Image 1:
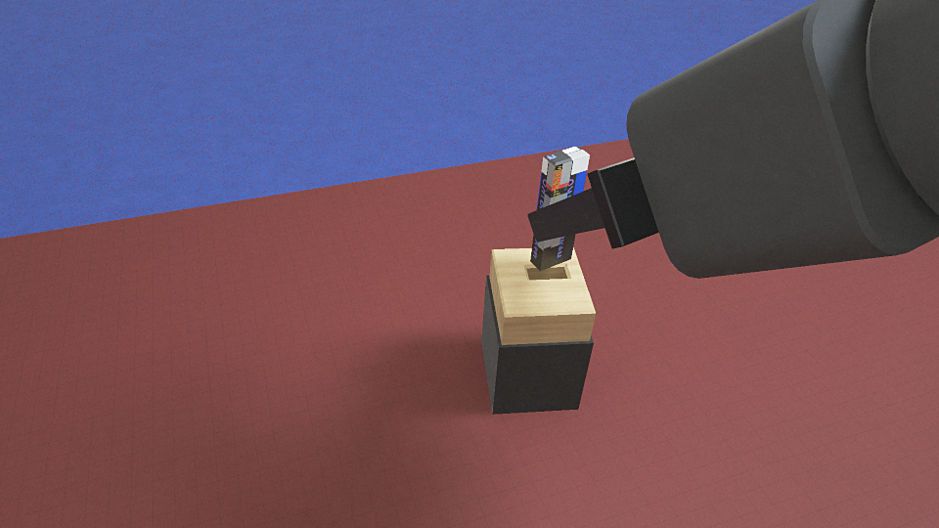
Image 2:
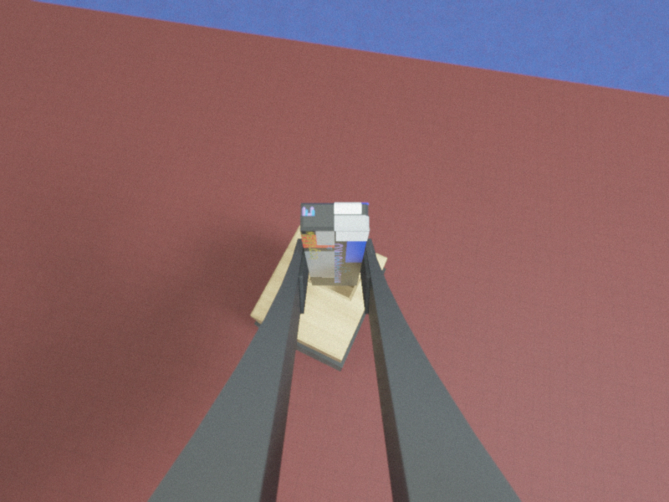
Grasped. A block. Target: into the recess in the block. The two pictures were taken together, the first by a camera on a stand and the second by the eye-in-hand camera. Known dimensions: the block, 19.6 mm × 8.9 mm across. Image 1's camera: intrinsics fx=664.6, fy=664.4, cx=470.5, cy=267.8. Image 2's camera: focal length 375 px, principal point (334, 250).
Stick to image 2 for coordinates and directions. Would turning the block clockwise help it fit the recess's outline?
Yes.

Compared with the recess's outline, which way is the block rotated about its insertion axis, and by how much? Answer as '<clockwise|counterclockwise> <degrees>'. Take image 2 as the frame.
counterclockwise 25

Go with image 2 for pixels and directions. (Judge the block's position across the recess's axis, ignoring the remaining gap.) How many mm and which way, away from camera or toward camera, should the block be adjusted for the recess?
0.9 mm away from the camera.

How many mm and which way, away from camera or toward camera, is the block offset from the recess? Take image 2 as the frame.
0.9 mm toward the camera.

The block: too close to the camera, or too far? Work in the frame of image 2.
Too close
